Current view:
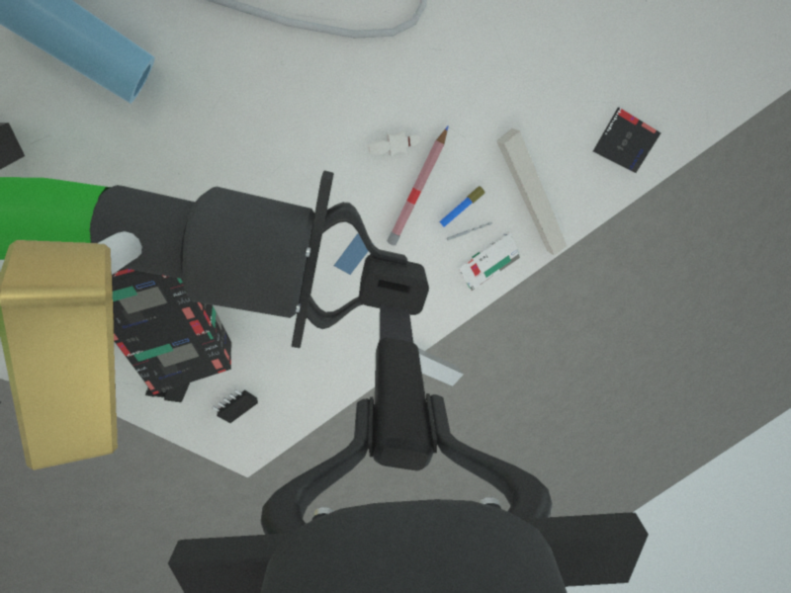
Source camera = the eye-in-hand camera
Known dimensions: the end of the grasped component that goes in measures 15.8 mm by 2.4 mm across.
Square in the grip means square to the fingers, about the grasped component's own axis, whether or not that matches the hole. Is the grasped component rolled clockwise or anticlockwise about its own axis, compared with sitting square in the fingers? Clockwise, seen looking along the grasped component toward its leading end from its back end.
Clockwise
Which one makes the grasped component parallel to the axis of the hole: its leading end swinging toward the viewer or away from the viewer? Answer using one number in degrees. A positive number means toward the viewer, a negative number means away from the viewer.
0
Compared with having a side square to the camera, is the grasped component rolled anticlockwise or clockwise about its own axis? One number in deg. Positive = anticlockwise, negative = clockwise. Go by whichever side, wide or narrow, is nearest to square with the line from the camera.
-17
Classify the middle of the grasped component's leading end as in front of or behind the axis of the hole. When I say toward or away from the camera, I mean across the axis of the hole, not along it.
Behind
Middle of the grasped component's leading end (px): (394, 308)
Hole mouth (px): (393, 286)
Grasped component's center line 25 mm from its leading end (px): (395, 333)
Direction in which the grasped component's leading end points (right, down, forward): [-0.03, -0.45, 0.89]
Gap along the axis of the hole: 0.019 m
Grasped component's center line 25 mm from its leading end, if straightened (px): (395, 333)
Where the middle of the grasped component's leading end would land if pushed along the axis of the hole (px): (393, 291)
